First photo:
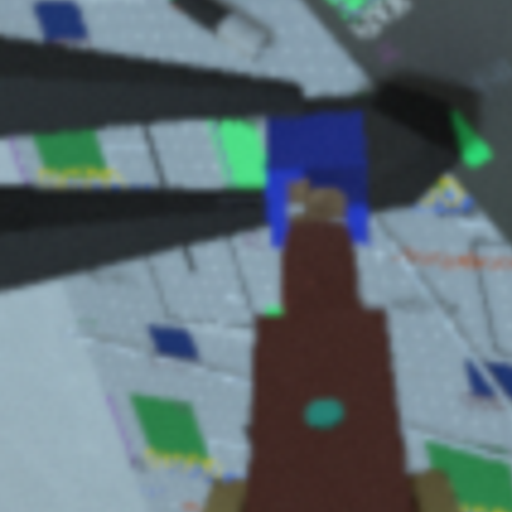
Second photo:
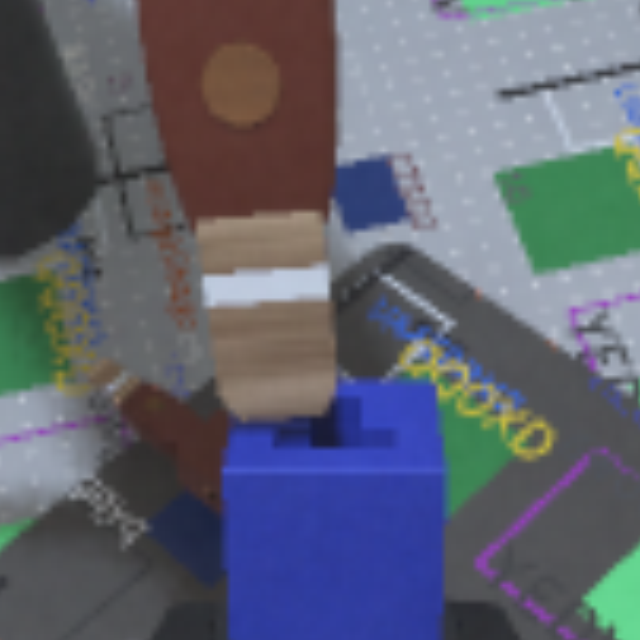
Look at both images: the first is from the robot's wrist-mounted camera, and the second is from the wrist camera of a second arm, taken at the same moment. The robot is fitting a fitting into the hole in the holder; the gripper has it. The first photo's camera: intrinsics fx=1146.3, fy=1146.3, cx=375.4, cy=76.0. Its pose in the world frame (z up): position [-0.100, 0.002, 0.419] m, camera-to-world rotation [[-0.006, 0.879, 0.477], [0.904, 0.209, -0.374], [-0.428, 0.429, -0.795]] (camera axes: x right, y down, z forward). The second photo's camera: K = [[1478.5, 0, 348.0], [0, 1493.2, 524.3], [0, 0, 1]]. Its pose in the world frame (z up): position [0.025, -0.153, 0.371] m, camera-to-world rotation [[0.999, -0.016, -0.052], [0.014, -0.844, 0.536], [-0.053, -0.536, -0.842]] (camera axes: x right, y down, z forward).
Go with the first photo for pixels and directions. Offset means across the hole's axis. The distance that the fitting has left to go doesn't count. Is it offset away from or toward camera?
Toward
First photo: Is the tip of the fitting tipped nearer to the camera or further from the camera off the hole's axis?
further
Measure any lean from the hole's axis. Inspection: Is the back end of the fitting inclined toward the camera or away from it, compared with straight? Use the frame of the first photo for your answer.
The back end is inclined 4.9° toward the camera.
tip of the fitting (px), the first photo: (316, 195)
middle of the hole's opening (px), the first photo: (318, 208)
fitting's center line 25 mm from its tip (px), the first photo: (320, 281)
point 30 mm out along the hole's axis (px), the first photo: (322, 326)
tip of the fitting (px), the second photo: (284, 401)
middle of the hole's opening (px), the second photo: (335, 420)
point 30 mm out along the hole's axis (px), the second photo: (333, 49)
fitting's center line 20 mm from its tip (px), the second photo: (257, 161)
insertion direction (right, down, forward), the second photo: [0.00, 0.88, 0.48]
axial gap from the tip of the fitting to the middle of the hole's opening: 1.8 mm
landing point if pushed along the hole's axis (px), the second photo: (285, 421)
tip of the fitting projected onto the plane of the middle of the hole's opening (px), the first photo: (316, 189)
